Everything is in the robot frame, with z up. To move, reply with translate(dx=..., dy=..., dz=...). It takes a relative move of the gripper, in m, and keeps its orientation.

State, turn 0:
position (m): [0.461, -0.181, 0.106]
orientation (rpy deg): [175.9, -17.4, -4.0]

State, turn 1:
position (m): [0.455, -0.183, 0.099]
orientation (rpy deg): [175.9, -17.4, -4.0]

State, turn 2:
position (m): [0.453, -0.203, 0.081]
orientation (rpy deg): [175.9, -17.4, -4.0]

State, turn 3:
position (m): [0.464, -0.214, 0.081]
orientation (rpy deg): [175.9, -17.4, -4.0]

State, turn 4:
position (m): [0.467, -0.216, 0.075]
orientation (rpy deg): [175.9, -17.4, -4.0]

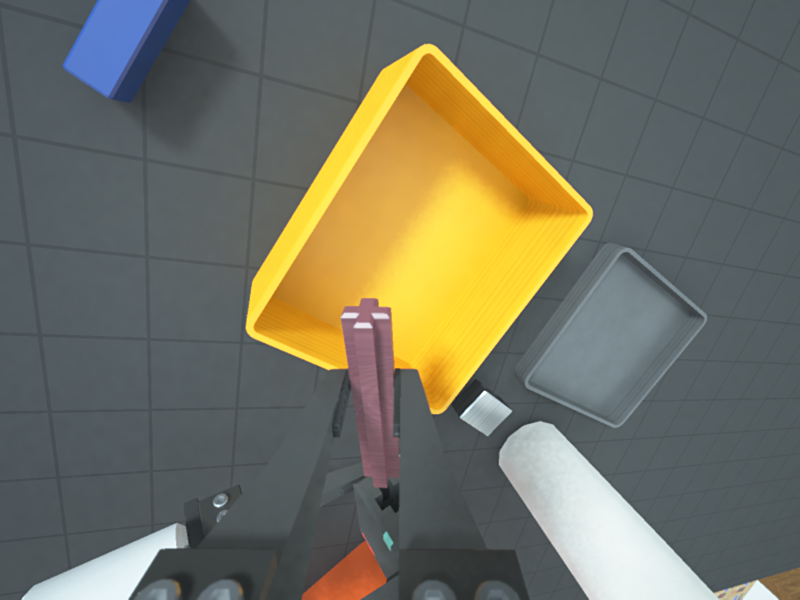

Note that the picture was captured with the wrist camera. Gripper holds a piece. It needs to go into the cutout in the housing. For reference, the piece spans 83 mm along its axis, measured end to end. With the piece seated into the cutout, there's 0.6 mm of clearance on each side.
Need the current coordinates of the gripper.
[0.467, -0.216, 0.075]
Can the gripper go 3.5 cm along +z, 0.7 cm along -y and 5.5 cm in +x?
translate(dx=0.055, dy=-0.007, dz=0.035)
